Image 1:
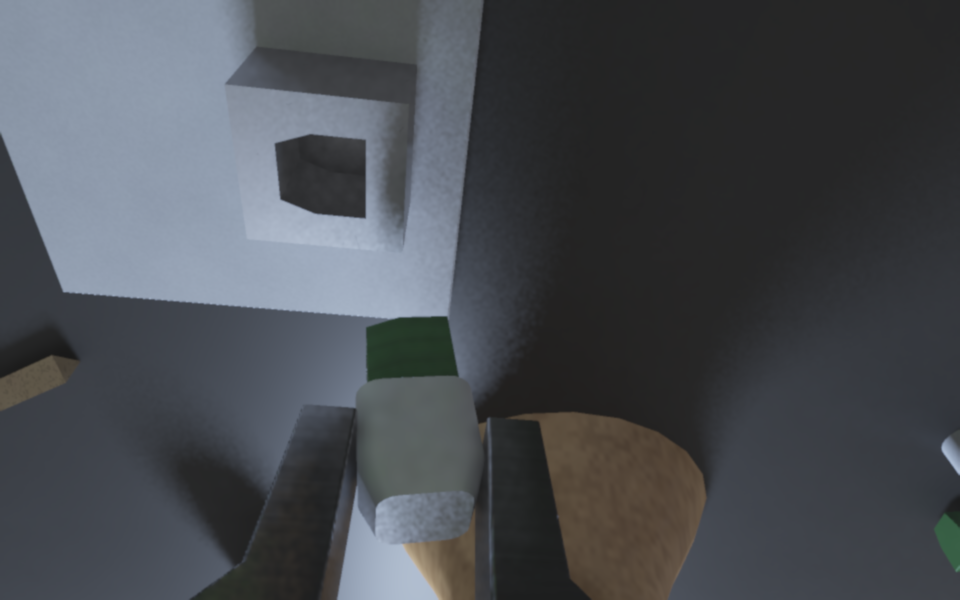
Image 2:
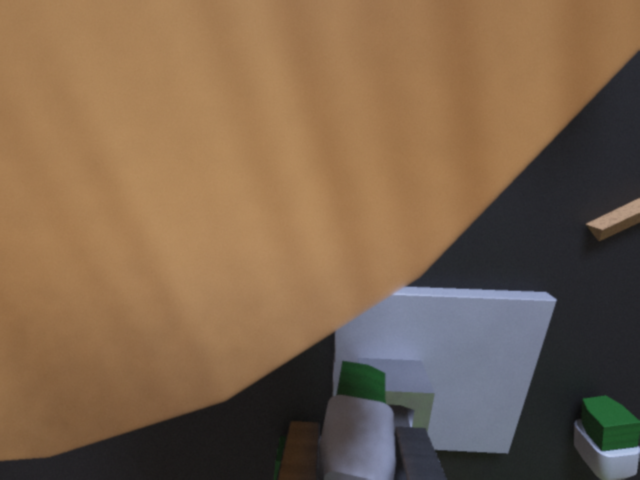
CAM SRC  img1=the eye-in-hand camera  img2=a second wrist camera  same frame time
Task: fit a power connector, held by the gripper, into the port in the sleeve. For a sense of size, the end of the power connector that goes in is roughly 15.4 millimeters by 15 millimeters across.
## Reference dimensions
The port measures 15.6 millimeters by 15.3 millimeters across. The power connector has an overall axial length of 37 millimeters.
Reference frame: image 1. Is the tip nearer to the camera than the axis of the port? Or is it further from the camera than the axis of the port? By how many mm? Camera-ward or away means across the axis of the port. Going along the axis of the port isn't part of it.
25.6 mm further

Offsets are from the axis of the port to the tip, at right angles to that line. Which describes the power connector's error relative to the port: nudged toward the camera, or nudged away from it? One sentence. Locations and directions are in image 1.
It's nudged away from the camera.

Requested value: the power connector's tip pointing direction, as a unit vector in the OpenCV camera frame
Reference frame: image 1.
[-0.16, -0.65, 0.75]

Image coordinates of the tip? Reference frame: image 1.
(405, 345)

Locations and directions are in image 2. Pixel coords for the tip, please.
(362, 381)

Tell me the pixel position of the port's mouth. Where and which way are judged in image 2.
(394, 419)

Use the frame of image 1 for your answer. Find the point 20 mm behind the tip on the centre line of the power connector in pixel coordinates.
(414, 428)

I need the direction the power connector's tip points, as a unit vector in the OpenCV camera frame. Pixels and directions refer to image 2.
[0.19, -0.30, 0.93]

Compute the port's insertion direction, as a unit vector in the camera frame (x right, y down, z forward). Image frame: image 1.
[-0.01, -0.63, 0.77]

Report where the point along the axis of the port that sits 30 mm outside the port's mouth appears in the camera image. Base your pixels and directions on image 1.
(280, 281)

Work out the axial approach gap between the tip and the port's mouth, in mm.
10.4

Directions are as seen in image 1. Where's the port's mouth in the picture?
(321, 176)

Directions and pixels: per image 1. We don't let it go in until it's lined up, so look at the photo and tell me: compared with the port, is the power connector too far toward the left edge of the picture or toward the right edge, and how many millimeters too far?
Toward the right edge, 21.5 mm

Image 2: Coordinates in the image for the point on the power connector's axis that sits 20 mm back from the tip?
(358, 431)

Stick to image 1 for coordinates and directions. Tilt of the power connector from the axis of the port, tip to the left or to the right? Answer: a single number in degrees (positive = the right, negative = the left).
-9

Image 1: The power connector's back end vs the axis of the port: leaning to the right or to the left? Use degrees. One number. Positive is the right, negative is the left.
9

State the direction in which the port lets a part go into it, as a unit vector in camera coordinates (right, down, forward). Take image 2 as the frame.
[0.03, -0.32, 0.95]

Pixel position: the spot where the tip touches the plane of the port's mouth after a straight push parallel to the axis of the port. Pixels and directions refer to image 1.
(409, 310)

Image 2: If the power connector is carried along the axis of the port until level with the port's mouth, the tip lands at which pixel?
(359, 360)

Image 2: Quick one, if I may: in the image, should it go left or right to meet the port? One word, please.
right

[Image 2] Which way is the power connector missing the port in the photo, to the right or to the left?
It's missing it to the left.

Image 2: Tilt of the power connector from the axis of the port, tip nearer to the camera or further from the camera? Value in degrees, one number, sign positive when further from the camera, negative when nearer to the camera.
3

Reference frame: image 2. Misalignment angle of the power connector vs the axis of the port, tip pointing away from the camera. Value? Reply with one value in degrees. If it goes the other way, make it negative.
3
